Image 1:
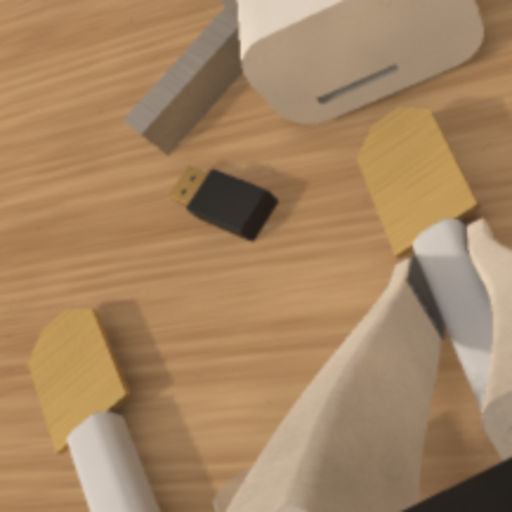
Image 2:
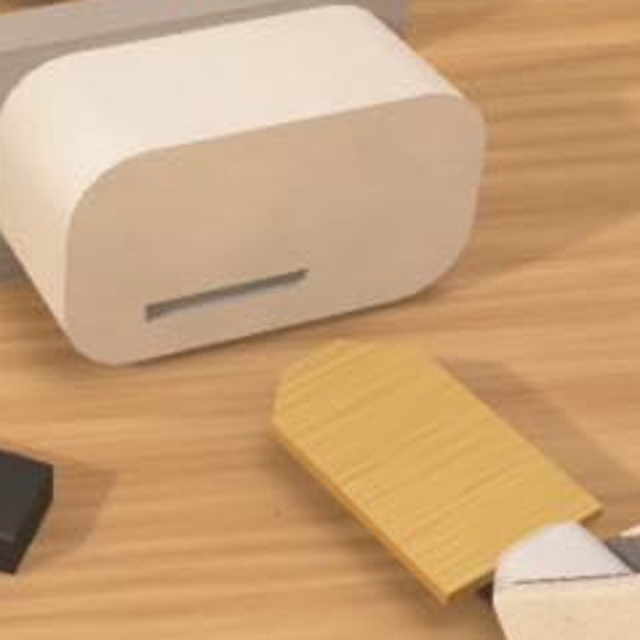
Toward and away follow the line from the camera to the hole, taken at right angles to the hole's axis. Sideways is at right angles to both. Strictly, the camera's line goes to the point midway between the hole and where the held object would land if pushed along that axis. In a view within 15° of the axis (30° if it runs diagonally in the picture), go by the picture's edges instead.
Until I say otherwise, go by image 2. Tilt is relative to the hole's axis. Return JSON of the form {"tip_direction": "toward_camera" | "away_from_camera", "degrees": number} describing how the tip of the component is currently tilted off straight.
{"tip_direction": "toward_camera", "degrees": 7}
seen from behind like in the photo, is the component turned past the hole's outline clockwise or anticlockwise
anticlockwise
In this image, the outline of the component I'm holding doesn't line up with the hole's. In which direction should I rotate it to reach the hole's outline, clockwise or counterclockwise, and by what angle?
Clockwise, 6°.
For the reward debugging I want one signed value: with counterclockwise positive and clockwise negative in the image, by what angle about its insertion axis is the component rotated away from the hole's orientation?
6°
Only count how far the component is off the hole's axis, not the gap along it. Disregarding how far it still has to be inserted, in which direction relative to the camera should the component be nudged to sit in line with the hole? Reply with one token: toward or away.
toward
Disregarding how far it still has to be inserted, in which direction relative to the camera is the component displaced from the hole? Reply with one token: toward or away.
away
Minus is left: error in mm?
4 mm
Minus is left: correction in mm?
-4 mm
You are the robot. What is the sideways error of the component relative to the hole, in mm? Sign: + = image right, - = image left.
+4 mm
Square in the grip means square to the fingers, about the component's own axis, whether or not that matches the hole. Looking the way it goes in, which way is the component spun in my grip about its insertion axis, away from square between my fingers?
Counterclockwise
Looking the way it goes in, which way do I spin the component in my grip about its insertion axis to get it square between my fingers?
Clockwise
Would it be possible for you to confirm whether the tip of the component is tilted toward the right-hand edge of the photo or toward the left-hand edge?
It is tilted toward the left-hand edge.
